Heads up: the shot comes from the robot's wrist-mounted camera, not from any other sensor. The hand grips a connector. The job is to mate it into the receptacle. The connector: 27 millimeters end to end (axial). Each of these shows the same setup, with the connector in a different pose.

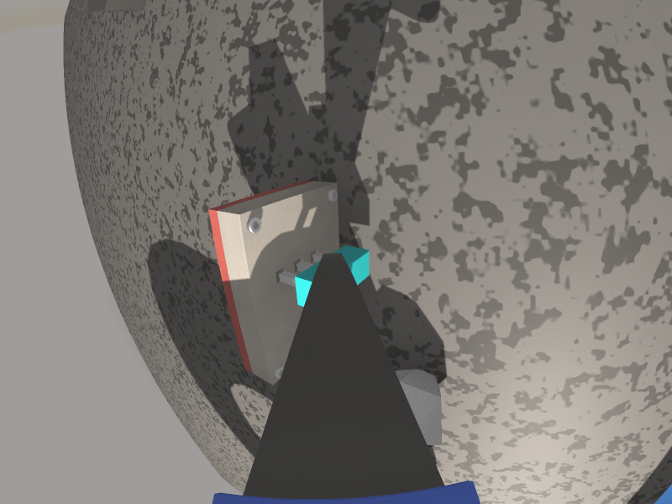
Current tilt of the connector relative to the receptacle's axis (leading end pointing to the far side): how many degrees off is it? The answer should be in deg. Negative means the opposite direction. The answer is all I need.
0.0
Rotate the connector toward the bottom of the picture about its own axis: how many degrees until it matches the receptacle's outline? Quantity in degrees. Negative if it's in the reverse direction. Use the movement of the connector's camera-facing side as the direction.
0.0
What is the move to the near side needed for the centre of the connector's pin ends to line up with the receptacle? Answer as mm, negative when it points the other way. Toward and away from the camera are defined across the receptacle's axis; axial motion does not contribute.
0.0
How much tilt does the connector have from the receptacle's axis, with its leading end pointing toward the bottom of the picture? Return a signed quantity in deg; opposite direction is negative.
0.0
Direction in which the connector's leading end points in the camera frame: [-0.83, -0.20, 0.53]

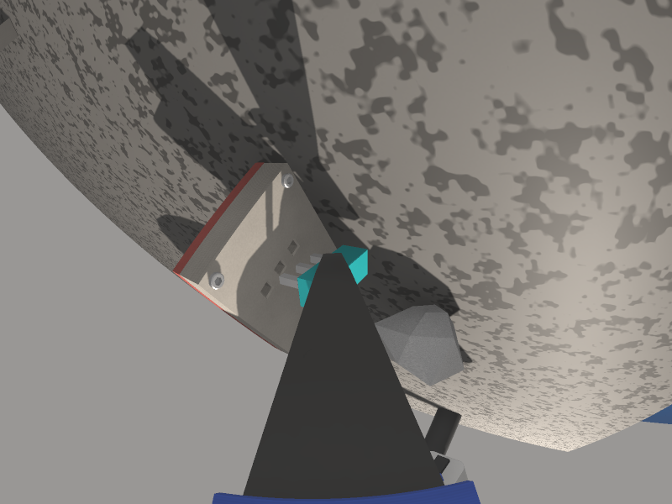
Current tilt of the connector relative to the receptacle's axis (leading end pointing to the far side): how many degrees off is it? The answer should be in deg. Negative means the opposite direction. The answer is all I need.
-3.5
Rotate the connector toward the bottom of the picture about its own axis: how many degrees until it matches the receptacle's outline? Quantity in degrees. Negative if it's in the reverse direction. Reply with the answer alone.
+33.3
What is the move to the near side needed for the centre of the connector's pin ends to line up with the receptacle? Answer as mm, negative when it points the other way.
+5.5
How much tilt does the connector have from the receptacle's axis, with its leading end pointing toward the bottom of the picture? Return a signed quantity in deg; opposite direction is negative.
+2.9
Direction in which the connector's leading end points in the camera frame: [-0.87, -0.16, 0.47]

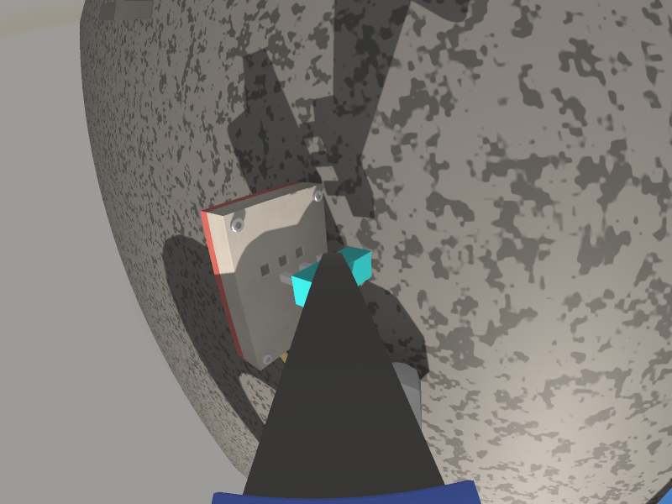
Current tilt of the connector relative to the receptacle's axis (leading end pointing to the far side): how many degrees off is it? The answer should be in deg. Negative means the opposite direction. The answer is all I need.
+2.5
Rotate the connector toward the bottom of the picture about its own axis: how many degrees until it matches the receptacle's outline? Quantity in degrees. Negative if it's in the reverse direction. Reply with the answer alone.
+1.4
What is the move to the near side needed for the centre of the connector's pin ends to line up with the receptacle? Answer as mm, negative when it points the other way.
-2.3
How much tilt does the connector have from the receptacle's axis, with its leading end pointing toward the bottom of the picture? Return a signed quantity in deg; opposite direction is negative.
+1.4
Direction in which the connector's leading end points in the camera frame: [-0.77, -0.18, 0.61]

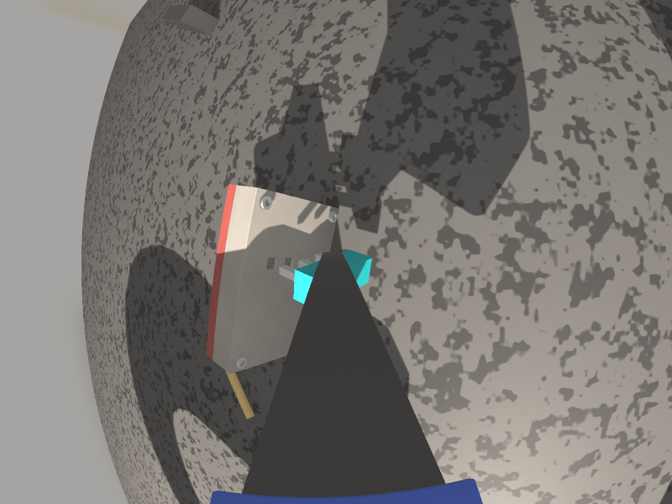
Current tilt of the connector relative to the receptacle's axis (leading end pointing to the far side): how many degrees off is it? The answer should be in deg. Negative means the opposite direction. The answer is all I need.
+0.5
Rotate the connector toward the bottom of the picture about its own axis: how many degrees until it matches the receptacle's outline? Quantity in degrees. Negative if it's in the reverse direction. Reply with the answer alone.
-14.9
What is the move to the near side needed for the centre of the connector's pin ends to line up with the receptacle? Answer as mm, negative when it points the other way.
-4.5
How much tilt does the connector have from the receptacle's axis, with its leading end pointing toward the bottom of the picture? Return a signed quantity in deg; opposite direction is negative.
-3.4
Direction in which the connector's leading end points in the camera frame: [-0.79, -0.29, 0.54]
